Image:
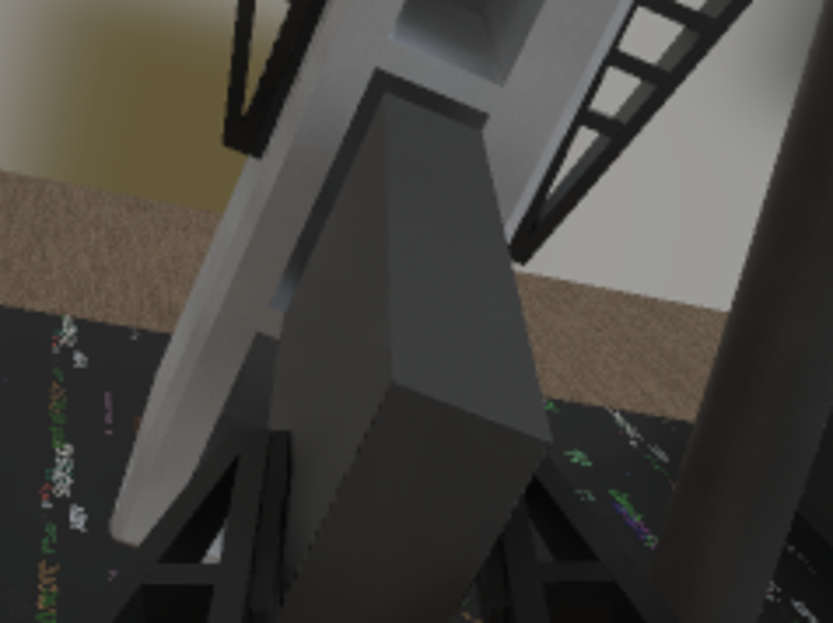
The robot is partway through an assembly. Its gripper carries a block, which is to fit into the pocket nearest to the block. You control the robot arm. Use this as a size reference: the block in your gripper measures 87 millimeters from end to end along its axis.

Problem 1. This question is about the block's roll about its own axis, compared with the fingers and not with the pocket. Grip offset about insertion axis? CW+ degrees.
+23.6°
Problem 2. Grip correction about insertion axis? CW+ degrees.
-23.6°
